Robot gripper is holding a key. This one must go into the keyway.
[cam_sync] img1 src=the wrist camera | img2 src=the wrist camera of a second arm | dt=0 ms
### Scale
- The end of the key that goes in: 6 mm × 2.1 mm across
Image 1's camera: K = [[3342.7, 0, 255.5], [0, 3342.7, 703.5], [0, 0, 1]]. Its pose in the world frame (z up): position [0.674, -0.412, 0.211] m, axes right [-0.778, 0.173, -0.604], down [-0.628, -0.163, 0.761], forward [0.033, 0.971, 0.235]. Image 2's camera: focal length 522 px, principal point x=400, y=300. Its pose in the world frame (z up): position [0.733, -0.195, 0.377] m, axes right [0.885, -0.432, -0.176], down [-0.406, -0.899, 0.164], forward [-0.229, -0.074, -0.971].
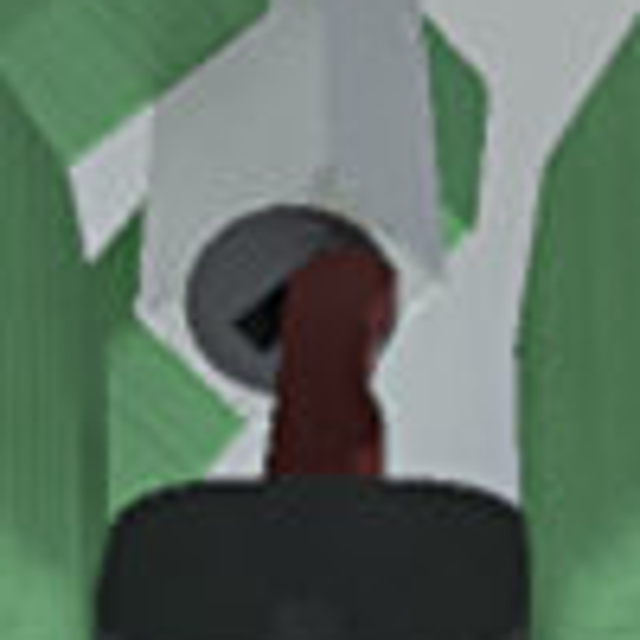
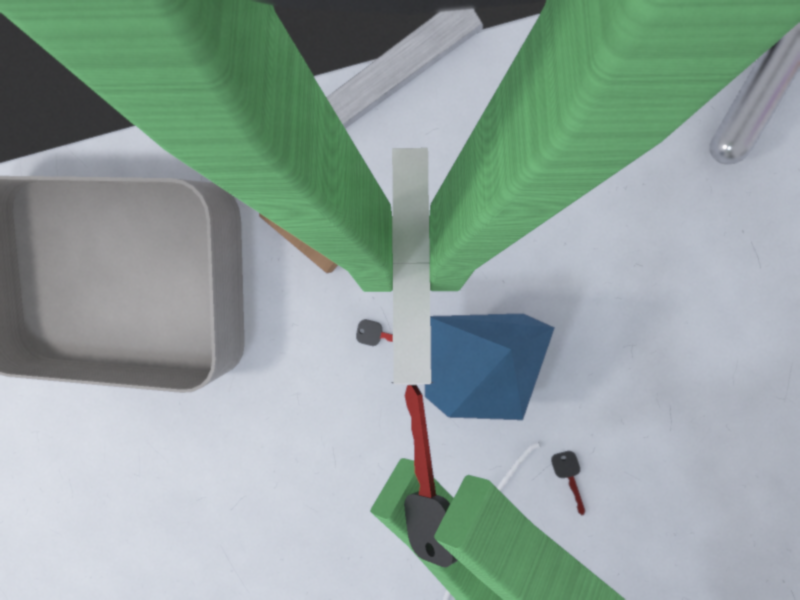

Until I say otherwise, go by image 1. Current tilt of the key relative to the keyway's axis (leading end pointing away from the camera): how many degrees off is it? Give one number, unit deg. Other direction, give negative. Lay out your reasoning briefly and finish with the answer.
If it were straight, the key would be seen about 27° from end-on
It's seen about 20° from end-on
Its rear end leans 27 - 20 = 7° towards the camera, so its leading end points away from the camera
So: 7

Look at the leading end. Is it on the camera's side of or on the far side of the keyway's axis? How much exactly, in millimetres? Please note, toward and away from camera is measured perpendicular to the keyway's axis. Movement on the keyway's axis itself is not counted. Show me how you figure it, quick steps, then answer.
Image 1: leading end at x=349, y=267, keyway at x=292, y=302
Image 2: leading end at x=411, y=384, keyway at x=412, y=382
Let g be the gap along the axis, d the offset away from image 1's camera, and s the offset to the right in image 1
s ≈ 3.2 mm
In image 1 it looks -1.9 mm out along the axis: 0.47 g + 0.88 d - 0.02 s = -1.9
In image 2 it looks 0.6 mm out along the axis: 1.0 g + 0.05 d - 0.06 s = 0.6
Solving: g = 0.9 mm, d = -2.6 mm
So: 2.6 mm to the camera's side

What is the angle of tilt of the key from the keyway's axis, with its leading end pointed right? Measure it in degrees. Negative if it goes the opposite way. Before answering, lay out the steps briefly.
Leading end at x=349, y=267
30 mm back along its center line: x=326, y=490
If it were straight, that would be at x=361, y=558
The difference has a component of 33.7 px left
At about 21.23 px/mm, that's 33.7 / 21.23 = 1.6 mm
Its rear end leans asin(1.6 / 30) = 3° that way, so its leading end points right
So: 3

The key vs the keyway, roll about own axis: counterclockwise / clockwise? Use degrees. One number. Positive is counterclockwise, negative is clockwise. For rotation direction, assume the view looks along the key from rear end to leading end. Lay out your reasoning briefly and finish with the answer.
Across its leading end, its midline runs from x=333, y=267 to x=366, y=267
Matched to the keyway, that would run from x=337, y=277 to x=362, y=257
So it's rolled about 41° clockwise
So: -41

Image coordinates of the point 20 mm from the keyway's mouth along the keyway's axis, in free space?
x=293, y=488

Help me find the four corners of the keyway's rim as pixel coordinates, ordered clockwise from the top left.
x=229, y=322, x=320, y=248, x=355, y=283, x=263, y=356

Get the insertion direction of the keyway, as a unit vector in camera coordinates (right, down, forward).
[0.00, -0.57, 0.82]

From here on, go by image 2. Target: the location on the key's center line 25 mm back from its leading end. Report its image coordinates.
x=423, y=470

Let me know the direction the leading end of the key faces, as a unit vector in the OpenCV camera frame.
[-0.13, -0.99, 0.04]

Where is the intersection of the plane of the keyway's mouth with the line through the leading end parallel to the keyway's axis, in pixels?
x=411, y=381

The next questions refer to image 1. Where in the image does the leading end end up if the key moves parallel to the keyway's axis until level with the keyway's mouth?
x=349, y=260
